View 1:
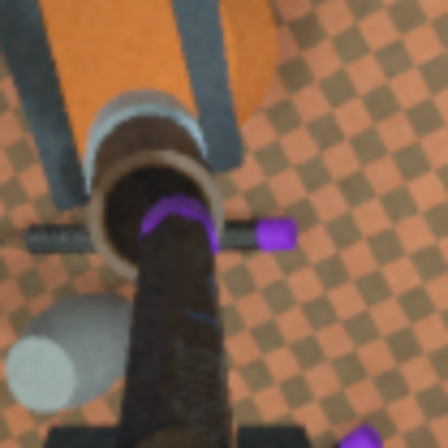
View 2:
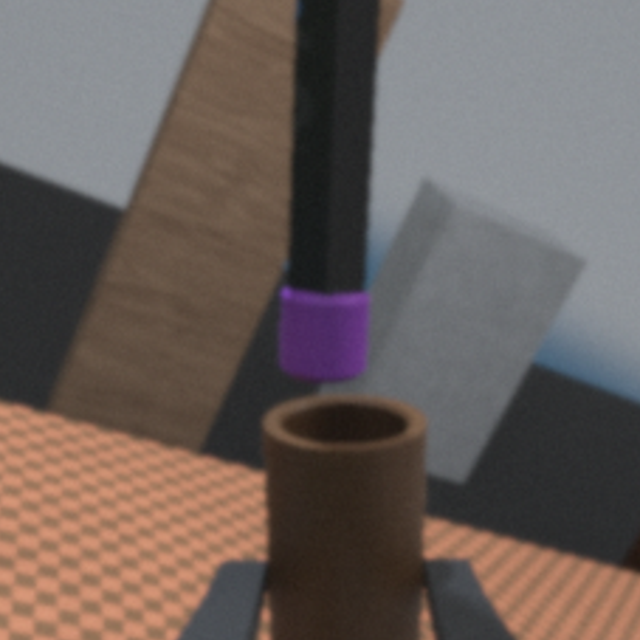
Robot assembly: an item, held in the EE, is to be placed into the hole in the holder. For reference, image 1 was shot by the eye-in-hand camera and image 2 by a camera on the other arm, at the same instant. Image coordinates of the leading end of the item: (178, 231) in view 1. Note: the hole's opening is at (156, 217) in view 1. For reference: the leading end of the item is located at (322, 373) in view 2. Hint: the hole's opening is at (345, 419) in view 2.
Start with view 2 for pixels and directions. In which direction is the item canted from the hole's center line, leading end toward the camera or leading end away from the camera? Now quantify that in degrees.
Toward, 0.5°
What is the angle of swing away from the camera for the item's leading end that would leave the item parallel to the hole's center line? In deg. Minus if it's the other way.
0.5
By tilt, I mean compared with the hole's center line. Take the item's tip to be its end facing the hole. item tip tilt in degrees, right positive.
-2.7
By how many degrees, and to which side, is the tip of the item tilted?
2.7° to the left
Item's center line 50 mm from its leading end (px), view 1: (178, 334)
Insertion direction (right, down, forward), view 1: [-0.07, -0.13, 0.99]
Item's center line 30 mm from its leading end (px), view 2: (334, 110)
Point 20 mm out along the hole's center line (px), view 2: (345, 251)
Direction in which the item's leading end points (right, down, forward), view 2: [-0.06, 0.96, 0.28]
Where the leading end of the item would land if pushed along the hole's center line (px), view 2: (323, 415)
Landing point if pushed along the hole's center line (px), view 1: (177, 223)
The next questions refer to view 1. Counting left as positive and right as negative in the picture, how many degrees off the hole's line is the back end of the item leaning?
2.5°
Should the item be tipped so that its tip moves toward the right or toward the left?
Its tip should move toward the left.
